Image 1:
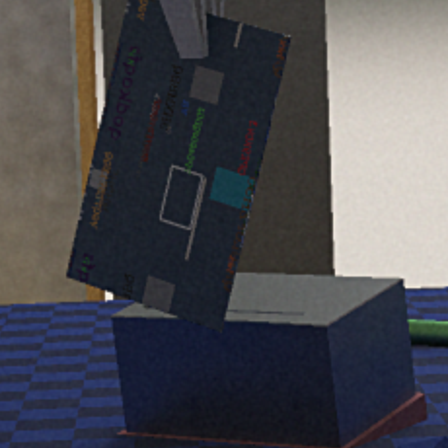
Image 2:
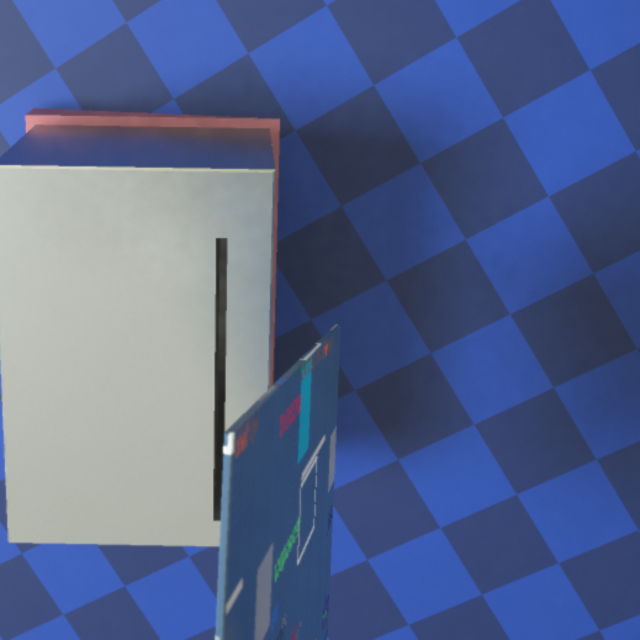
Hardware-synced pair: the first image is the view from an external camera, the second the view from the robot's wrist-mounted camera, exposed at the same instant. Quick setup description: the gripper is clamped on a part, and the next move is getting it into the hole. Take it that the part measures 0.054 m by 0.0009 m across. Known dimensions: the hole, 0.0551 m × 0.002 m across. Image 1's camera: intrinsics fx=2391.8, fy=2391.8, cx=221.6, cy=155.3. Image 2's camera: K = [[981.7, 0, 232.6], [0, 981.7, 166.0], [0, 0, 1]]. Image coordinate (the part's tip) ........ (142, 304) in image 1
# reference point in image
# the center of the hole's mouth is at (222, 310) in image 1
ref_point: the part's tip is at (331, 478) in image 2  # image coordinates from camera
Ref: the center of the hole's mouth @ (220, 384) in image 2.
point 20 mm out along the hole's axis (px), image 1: (213, 244)
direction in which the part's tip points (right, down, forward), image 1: [-0.22, 0.96, 0.15]
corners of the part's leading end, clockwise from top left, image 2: (335, 332), (340, 332), (328, 627), (323, 626)
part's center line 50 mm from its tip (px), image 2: (283, 585)
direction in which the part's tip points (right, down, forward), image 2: [0.22, 0.04, 0.97]
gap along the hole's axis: 7.3 mm
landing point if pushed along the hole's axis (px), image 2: (328, 457)
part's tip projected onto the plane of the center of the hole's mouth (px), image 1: (145, 328)
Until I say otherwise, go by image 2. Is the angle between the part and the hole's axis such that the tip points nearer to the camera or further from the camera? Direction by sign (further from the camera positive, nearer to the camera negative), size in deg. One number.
17
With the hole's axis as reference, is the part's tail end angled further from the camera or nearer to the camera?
nearer
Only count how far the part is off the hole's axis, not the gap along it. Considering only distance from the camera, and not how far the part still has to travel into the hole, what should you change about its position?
Move it closer to the camera
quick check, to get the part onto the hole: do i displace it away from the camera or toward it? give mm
toward the camera, 15.6 mm
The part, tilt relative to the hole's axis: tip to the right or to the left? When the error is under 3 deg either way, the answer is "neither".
right
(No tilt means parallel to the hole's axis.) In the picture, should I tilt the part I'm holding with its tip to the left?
Yes
